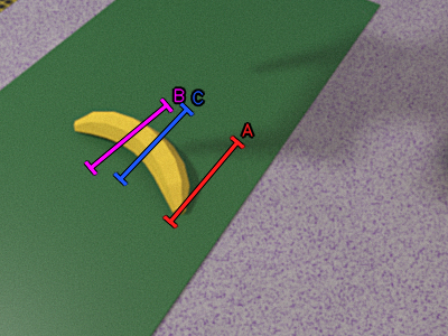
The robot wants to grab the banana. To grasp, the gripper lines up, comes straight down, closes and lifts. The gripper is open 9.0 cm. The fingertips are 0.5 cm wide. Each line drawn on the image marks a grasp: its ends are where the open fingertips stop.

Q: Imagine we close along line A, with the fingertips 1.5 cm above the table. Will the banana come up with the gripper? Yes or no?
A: No
